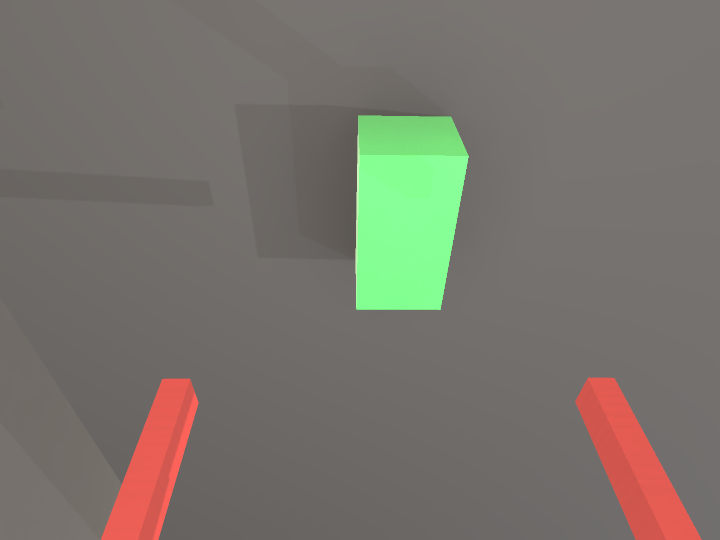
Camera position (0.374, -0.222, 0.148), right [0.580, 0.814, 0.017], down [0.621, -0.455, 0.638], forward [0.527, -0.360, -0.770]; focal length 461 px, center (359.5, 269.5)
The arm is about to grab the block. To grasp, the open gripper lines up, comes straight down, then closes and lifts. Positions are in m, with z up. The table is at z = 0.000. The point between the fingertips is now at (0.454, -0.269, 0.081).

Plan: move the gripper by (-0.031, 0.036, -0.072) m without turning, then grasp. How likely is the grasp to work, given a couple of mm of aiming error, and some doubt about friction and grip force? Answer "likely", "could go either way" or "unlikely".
unlikely
